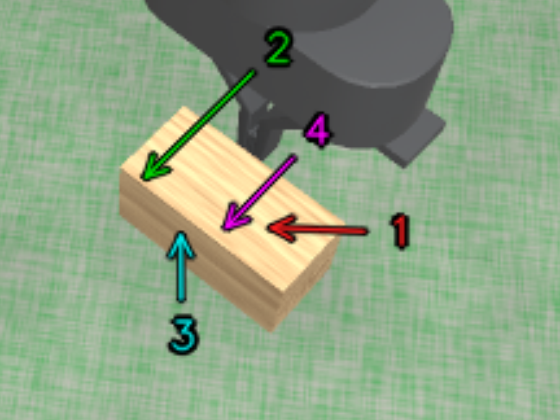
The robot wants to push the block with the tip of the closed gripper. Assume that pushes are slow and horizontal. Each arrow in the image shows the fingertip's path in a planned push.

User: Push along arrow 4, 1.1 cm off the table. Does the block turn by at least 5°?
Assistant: No
